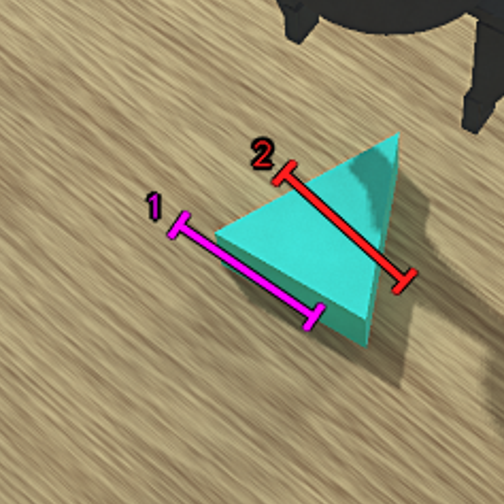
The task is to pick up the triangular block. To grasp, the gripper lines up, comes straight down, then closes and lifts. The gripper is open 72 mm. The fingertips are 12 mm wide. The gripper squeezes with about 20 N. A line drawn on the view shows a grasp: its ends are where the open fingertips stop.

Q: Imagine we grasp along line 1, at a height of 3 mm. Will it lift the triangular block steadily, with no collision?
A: No.
